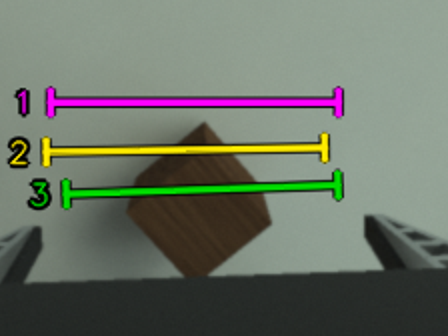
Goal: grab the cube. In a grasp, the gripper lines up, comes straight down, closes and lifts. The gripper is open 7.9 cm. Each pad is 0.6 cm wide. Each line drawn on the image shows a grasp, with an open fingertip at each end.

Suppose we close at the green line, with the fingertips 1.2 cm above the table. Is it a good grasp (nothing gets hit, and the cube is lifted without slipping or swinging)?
Yes
